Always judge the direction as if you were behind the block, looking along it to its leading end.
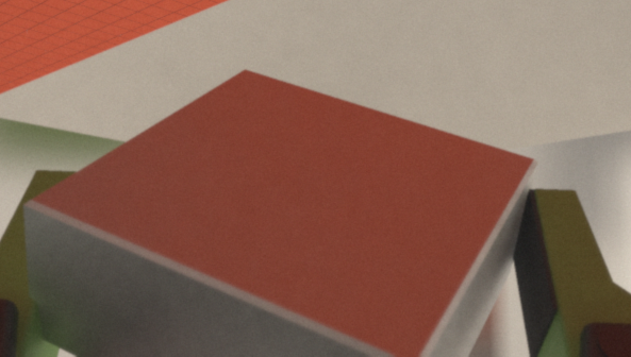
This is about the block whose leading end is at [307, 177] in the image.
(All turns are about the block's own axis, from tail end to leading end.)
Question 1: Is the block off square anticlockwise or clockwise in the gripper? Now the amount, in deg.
anticlockwise, 26°
